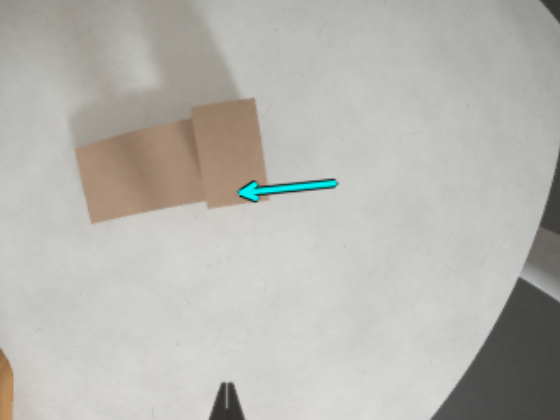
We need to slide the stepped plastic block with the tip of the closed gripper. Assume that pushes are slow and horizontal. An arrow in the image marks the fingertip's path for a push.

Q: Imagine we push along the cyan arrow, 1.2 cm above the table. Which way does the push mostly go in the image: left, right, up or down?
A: left

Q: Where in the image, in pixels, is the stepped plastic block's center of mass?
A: (190, 161)

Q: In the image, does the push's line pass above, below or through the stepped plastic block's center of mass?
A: Below it

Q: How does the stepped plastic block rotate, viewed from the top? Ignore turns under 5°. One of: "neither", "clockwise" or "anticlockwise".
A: clockwise
